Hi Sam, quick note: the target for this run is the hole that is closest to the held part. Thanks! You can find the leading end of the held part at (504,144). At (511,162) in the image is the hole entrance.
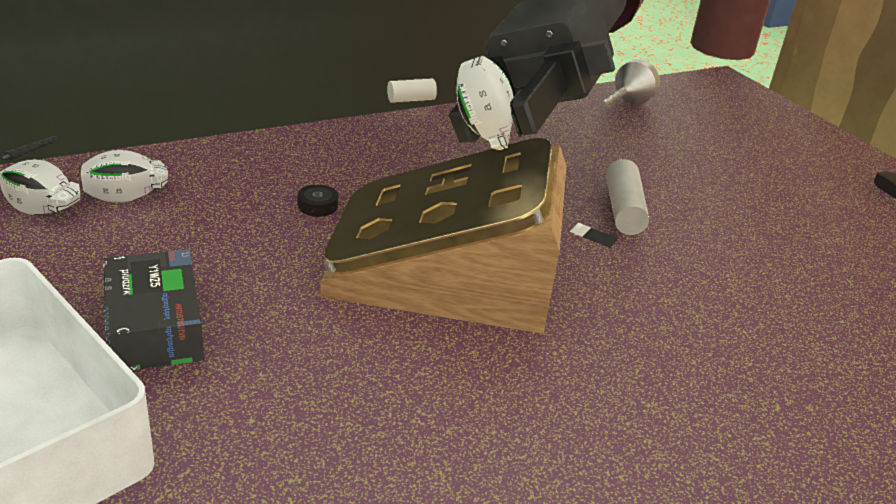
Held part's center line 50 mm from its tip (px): (475,73)
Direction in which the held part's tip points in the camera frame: [0.38, 0.81, 0.45]
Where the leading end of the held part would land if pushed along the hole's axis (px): (511,165)
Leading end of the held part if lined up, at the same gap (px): (504,141)

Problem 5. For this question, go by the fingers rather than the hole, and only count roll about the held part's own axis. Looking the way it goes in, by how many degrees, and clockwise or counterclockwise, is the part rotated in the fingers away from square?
It's rotated 17° counterclockwise away from square.

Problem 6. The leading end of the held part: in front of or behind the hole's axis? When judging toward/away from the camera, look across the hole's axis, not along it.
In front

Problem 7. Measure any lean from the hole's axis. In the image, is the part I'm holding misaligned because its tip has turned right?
Yes

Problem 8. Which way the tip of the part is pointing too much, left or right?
It points too much to the right.

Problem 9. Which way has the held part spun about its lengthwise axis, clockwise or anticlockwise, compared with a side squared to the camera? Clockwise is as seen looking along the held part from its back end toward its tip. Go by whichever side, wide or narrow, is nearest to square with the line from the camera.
Clockwise

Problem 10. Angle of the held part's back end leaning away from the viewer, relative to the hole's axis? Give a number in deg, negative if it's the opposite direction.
1
